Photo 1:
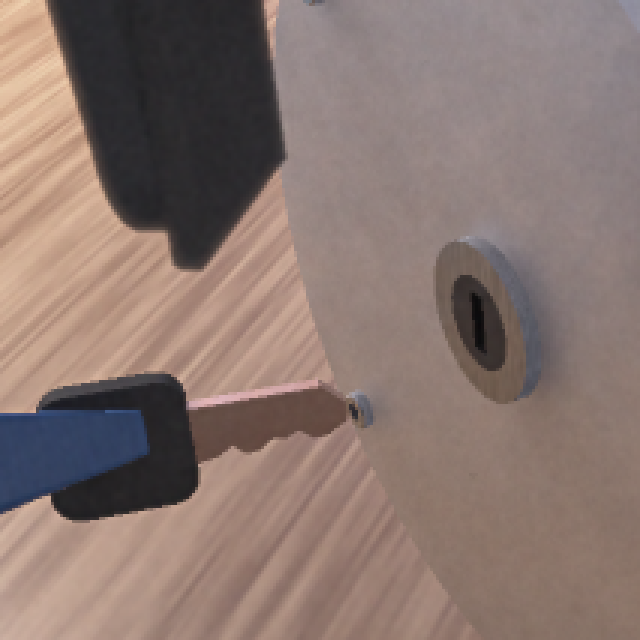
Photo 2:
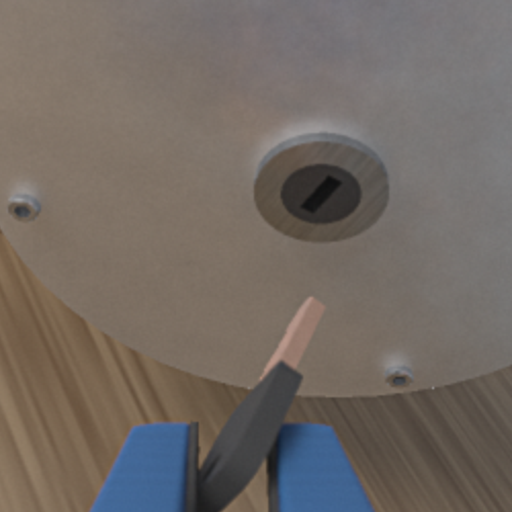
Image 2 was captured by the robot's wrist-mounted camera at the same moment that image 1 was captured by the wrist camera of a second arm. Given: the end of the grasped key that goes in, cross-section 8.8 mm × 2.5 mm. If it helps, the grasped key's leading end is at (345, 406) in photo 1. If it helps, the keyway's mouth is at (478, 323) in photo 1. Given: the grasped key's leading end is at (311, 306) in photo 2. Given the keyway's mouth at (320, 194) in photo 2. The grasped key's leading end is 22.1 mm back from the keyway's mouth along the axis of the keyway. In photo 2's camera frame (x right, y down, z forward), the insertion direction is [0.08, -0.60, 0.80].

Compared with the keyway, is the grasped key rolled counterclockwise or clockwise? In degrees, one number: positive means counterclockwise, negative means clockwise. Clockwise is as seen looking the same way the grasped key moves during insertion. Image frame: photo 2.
5

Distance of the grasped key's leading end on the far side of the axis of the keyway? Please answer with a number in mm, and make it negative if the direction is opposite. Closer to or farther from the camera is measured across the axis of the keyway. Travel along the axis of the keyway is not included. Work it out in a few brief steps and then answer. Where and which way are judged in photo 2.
Photo 2: tip at (311, 306), keyway at (320, 194)
Photo 1: tip at (345, 406), keyway at (478, 323)
Let g be the gap along the axis, d the offset away from photo 2's camera, and s the offset to the right in photo 2
s ≈ -2.0 mm
In photo 2 it looks 18.2 mm out along the axis: 0.67 g + 0.75 d + 0.01 s = 18.2
In photo 1 it looks 20.8 mm out along the axis: 0.9 g - 0.02 d - 0.43 s = 20.8
Solving: g = 22.3 mm, d = 4.4 mm
Answer: 4.4

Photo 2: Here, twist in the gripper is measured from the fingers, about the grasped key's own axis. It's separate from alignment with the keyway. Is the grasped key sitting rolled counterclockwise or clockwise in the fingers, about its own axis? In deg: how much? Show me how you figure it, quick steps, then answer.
Across its tip, its midline runs from (305, 301) to (317, 311)
Square in the fingers, that would run from (304, 304) to (318, 308)
So it's rolled about 28° clockwise
Answer: clockwise, 28°

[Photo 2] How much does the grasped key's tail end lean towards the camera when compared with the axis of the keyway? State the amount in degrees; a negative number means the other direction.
12

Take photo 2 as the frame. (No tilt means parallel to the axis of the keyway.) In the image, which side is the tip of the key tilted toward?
Right

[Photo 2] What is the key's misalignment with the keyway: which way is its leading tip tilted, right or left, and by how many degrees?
Right, 18 degrees
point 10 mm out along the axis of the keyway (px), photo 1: (416, 345)
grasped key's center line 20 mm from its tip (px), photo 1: (193, 433)
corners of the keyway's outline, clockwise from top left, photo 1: (470, 290), (482, 298), (486, 355), (475, 347)
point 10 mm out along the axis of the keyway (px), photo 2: (322, 233)
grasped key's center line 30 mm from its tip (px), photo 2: (239, 445)
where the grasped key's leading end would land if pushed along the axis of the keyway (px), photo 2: (310, 213)
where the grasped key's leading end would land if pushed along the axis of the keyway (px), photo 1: (484, 355)

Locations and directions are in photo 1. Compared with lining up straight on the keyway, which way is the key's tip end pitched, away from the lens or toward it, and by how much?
Toward the lens, 19°

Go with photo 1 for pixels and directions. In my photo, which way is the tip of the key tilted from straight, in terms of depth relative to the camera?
Toward the camera

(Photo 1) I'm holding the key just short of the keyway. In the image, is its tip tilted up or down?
Down

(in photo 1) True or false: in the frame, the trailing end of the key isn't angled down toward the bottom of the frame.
True

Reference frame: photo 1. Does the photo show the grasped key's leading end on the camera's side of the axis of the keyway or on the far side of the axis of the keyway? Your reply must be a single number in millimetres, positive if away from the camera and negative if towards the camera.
1.8

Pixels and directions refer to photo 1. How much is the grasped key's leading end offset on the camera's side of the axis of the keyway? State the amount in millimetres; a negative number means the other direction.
-1.8
